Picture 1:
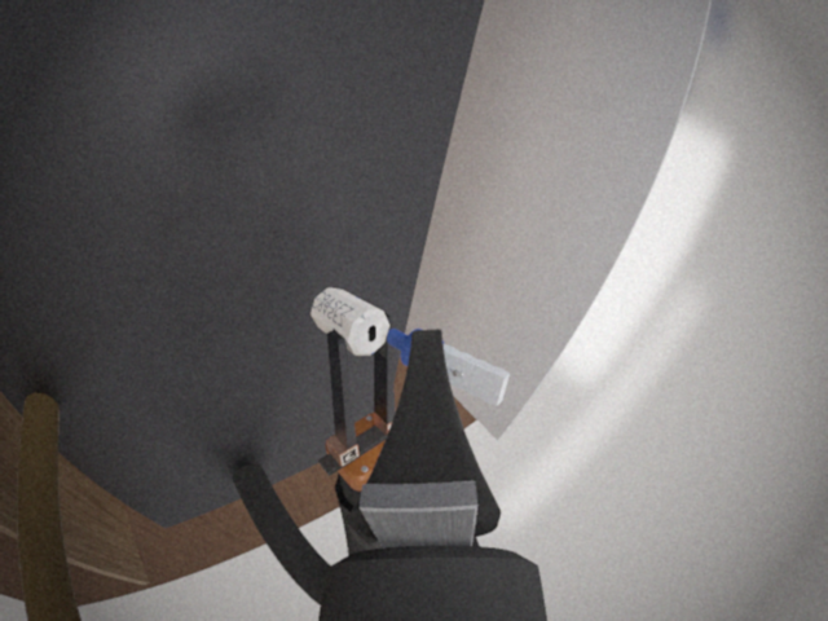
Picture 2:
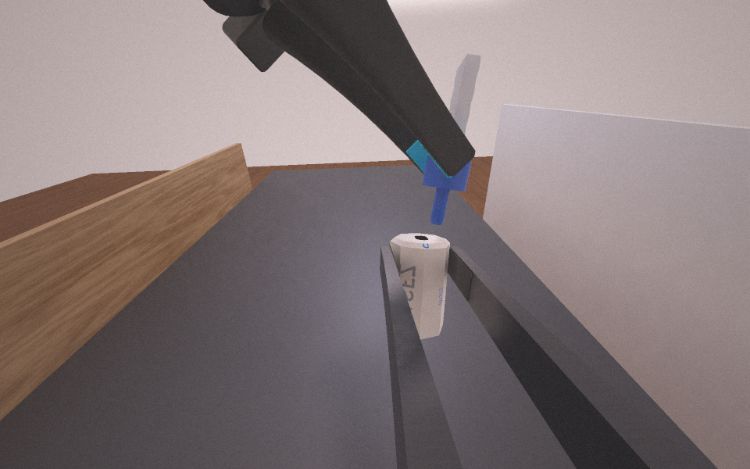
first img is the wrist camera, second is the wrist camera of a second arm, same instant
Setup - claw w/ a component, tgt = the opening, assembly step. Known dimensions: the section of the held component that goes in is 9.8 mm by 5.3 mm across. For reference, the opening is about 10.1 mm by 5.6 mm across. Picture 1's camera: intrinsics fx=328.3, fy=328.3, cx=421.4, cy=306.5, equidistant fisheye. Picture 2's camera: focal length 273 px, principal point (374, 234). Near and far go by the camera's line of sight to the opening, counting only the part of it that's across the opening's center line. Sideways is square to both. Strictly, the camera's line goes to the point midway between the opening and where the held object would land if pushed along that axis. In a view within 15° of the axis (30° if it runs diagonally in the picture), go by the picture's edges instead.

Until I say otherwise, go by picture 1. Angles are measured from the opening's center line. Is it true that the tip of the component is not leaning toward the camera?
No
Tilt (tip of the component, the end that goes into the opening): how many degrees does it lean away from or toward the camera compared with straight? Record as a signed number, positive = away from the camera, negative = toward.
-6°
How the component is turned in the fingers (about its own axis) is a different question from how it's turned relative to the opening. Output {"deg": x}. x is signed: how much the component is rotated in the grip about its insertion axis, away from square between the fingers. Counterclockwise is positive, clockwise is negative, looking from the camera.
{"deg": -11}
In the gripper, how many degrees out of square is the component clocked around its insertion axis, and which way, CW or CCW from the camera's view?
11° CW
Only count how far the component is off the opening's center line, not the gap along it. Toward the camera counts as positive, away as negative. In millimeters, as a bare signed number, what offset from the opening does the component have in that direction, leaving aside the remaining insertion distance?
-5.0
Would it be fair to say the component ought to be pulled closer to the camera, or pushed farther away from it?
pulled
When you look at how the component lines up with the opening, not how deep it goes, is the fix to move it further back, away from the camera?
No
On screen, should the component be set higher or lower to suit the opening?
lower
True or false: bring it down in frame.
True
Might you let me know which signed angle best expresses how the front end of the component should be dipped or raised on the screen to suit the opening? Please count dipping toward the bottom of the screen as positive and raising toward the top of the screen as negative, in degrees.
-3°
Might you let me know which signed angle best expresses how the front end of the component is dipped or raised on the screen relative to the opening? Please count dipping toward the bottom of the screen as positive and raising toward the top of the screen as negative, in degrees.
+3°
